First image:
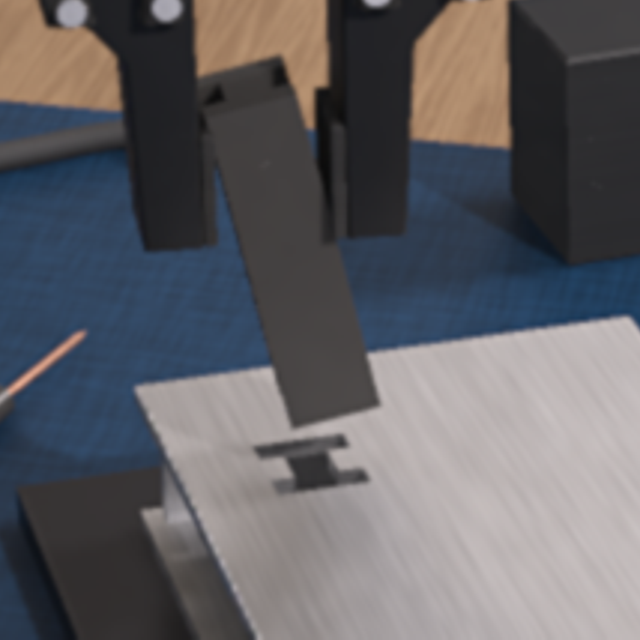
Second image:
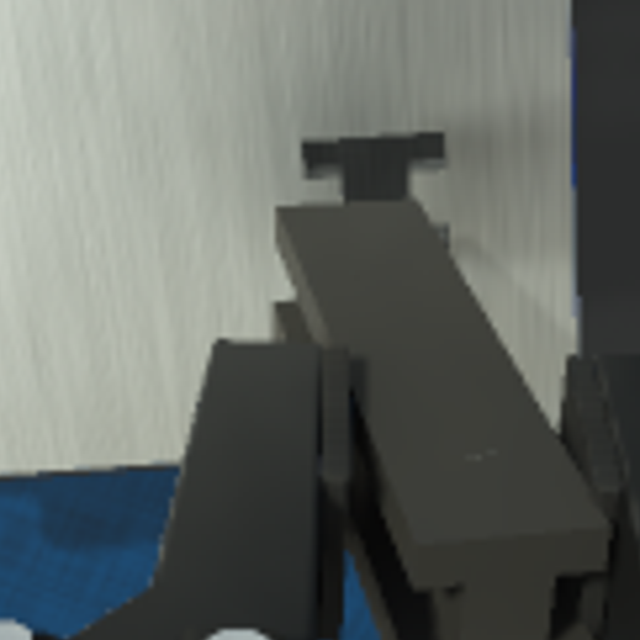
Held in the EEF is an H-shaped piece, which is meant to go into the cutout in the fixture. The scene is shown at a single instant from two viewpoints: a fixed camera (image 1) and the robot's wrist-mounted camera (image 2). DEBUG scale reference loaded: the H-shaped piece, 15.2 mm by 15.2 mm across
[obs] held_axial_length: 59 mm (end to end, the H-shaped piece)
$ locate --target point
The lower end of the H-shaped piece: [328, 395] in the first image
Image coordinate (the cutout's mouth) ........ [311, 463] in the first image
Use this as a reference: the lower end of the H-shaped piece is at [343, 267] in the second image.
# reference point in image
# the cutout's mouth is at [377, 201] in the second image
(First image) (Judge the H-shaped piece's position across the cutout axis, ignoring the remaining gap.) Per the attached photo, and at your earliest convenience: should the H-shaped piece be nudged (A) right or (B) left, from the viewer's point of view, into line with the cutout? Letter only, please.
B
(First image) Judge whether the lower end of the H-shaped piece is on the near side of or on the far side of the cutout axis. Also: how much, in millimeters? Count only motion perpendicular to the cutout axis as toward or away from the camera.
3 mm to the far side
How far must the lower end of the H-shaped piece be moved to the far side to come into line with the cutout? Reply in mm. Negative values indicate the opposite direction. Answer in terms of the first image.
-3
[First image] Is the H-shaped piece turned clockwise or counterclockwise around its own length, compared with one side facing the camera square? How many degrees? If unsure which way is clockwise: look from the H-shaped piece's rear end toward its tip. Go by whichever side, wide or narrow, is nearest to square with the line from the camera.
2° counterclockwise
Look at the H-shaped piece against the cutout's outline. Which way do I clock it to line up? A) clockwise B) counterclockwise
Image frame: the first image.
B
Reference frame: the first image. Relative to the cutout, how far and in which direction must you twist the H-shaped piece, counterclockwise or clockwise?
Twist it 7° counterclockwise.
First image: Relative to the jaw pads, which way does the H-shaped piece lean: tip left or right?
right
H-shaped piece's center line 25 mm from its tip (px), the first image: [292, 265]
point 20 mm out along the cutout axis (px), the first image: [306, 357]
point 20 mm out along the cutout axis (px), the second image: [383, 283]
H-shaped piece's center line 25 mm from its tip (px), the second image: [400, 389]
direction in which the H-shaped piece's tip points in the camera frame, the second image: [-0.22, -0.40, 0.89]
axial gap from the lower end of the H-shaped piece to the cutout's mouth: 11 mm
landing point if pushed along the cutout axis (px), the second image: [342, 223]
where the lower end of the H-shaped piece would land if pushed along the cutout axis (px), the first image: [330, 453]
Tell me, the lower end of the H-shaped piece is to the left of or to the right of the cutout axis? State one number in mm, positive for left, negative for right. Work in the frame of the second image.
4
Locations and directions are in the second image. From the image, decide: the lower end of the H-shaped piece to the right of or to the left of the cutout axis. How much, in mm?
4 mm left
